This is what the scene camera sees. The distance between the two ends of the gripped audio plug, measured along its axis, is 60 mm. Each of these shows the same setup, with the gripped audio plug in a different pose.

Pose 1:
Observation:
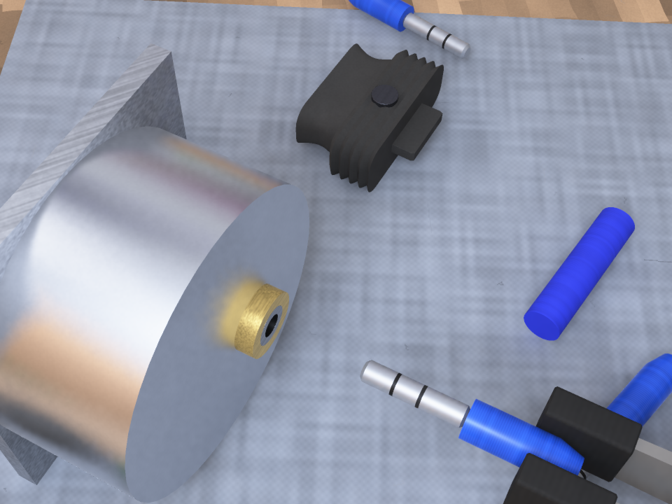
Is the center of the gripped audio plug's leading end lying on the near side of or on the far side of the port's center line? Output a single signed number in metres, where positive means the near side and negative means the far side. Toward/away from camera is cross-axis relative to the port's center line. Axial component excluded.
0.0000
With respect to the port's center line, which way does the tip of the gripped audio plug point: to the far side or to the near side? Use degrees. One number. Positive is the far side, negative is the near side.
0
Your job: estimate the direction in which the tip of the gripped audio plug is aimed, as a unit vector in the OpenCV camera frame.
[-0.89, -0.39, 0.24]
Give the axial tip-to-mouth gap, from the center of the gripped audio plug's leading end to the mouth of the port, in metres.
0.0283 m

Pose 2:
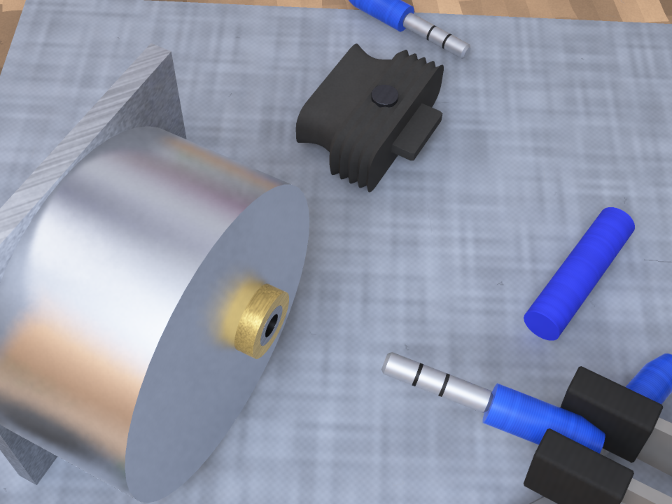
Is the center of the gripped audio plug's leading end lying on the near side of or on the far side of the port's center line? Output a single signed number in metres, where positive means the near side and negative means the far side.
-0.0019
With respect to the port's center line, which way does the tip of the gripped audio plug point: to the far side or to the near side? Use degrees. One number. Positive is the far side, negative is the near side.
-8
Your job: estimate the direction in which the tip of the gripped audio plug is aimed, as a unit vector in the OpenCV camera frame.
[-0.93, -0.35, 0.10]
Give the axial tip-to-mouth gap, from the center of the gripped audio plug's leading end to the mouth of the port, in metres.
0.0321 m

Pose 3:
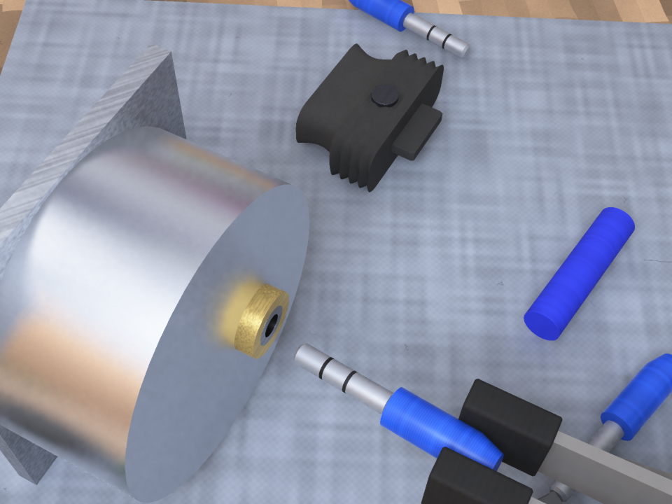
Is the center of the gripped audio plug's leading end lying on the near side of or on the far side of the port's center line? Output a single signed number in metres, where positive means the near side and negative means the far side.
+0.0014
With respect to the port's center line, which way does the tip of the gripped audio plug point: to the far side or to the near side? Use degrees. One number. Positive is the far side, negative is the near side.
+9
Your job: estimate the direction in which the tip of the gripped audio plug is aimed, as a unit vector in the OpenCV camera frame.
[-0.82, -0.42, 0.40]
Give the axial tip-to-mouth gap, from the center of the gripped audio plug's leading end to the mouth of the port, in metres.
0.0105 m

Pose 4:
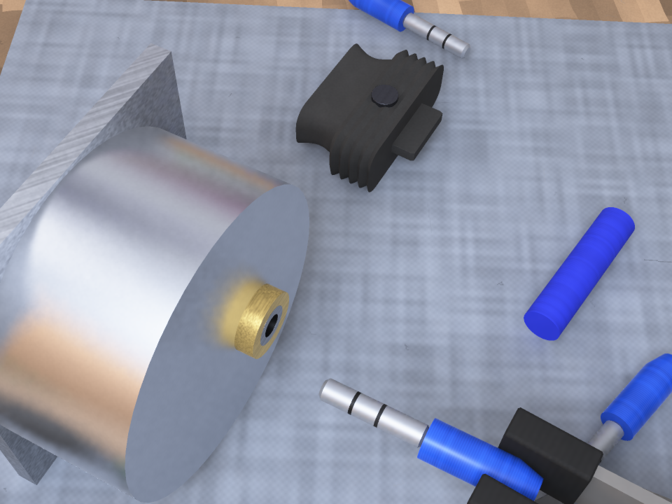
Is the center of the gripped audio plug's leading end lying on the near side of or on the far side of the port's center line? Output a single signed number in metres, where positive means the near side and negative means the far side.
+0.0034
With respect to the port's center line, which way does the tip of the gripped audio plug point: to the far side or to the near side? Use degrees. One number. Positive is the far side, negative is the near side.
0
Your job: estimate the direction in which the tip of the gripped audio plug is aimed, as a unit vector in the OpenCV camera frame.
[-0.89, -0.39, 0.24]
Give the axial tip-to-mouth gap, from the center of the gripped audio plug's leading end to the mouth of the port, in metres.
0.0210 m

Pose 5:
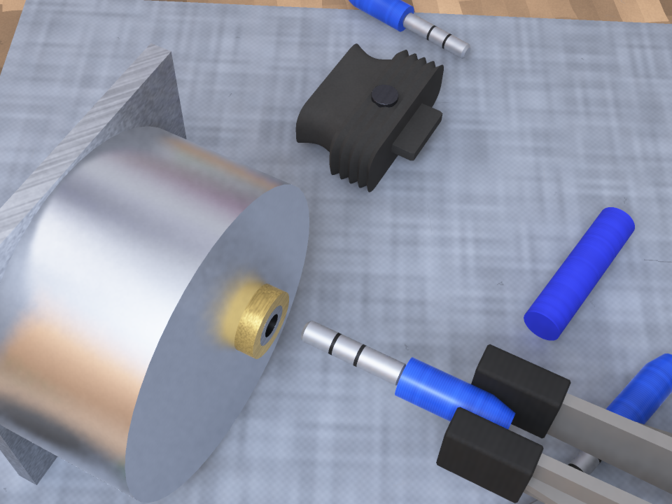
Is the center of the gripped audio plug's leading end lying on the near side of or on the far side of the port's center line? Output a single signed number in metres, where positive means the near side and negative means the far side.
-0.0017
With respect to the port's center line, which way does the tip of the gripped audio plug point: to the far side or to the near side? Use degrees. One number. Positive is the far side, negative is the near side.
0
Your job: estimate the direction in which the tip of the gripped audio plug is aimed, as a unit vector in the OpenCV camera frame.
[-0.89, -0.39, 0.24]
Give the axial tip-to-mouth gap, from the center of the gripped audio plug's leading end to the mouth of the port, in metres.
0.0086 m

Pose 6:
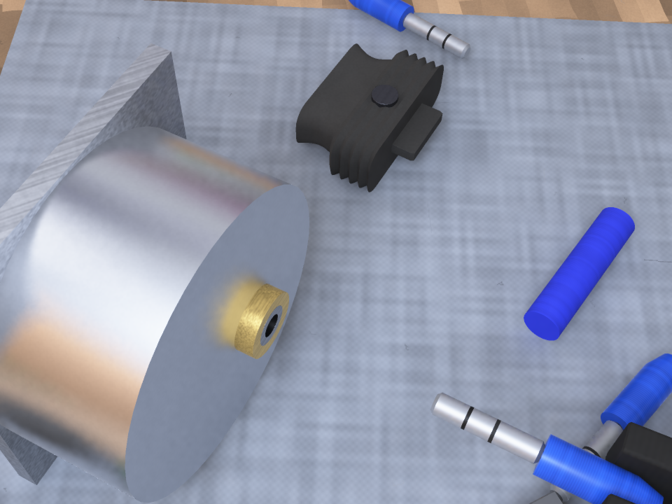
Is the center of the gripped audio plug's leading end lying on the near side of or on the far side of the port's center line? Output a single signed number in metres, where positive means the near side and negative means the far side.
-0.0002
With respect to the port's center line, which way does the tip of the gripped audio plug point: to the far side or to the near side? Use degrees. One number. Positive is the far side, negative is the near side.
0
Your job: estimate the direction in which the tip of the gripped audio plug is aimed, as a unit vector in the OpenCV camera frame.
[-0.88, -0.40, 0.24]
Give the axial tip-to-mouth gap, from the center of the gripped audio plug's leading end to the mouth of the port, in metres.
0.0487 m

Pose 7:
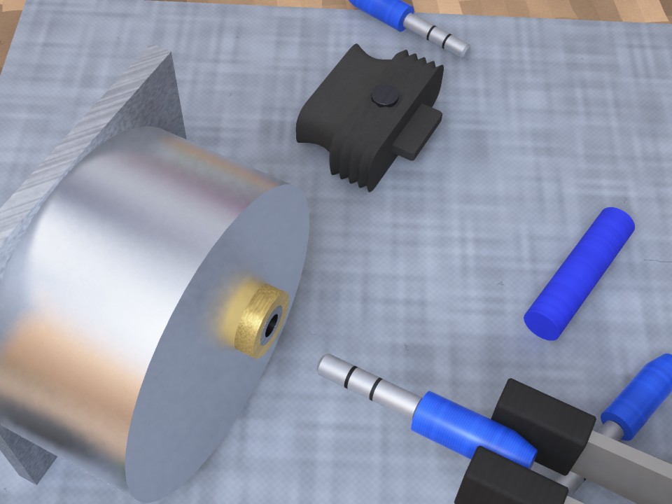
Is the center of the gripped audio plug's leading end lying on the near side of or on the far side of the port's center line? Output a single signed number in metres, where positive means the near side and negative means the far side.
+0.0015
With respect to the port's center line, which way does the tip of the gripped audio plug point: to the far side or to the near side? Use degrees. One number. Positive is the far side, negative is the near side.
+7
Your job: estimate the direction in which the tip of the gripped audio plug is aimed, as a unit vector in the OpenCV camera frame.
[-0.86, -0.37, 0.36]
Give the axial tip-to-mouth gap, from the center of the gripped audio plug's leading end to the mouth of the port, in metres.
0.0174 m

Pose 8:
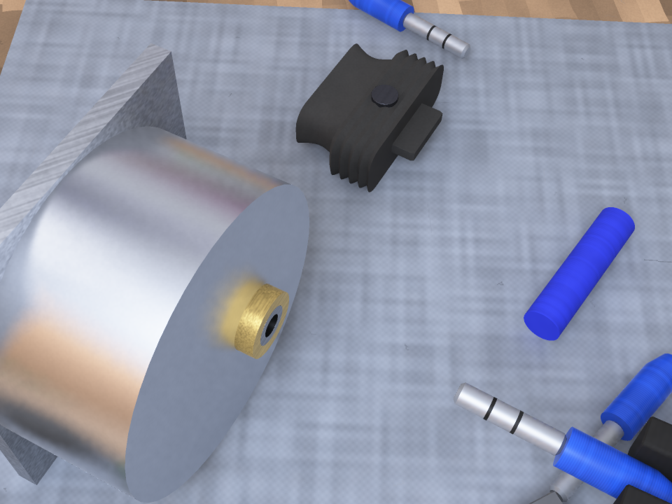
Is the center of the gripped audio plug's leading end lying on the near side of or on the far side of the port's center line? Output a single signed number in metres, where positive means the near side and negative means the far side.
-0.0009
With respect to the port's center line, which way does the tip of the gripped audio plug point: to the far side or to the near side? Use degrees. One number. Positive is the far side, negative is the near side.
-4
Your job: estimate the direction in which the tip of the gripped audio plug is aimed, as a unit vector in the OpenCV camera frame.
[-0.88, -0.44, 0.17]
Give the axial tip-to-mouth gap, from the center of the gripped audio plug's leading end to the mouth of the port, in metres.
0.0530 m
